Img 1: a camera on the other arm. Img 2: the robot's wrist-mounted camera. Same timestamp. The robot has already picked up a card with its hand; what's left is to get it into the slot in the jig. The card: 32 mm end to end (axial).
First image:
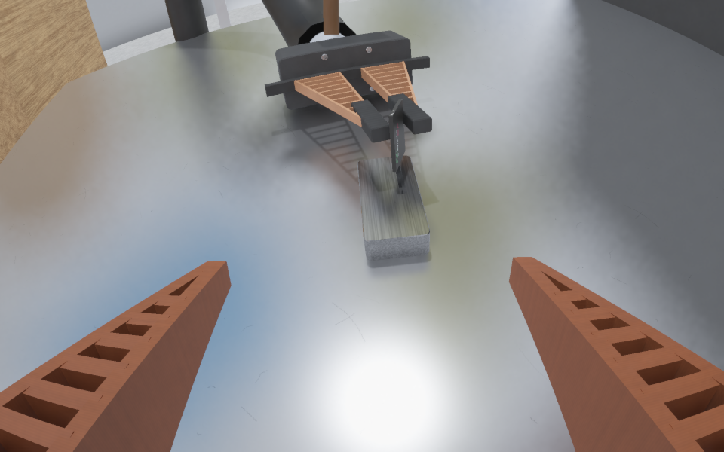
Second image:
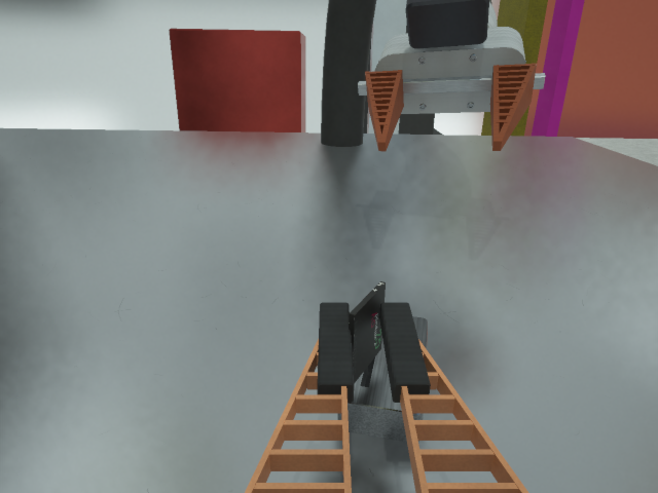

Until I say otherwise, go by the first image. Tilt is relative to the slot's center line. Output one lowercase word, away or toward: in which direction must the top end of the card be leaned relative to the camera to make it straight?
toward
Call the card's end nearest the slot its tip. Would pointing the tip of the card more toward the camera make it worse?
Yes
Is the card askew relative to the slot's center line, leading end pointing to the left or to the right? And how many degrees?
1° right
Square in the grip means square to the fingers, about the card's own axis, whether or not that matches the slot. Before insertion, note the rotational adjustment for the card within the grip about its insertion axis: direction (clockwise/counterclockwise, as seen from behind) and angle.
Counterclockwise, 32°
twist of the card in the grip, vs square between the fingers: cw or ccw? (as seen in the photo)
cw
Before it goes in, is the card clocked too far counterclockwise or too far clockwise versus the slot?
clockwise
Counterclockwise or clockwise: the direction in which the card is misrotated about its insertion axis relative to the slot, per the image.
clockwise
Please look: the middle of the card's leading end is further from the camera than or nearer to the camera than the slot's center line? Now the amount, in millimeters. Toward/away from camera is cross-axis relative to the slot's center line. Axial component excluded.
8.3 mm further
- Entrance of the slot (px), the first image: (400, 179)
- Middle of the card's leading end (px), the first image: (399, 161)
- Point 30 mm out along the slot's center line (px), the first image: (398, 131)
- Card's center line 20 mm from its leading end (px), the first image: (397, 128)
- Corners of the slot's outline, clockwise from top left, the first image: (394, 166), (400, 165), (406, 193), (400, 193)
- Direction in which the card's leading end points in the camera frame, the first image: [0.09, 0.79, 0.61]
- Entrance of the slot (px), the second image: (369, 366)
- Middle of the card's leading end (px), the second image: (365, 366)
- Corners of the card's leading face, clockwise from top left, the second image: (376, 347), (381, 349), (352, 386), (347, 384)
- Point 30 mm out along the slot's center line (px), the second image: (373, 302)
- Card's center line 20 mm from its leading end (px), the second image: (367, 324)
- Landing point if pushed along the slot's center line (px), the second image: (364, 379)
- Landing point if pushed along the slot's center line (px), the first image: (399, 170)
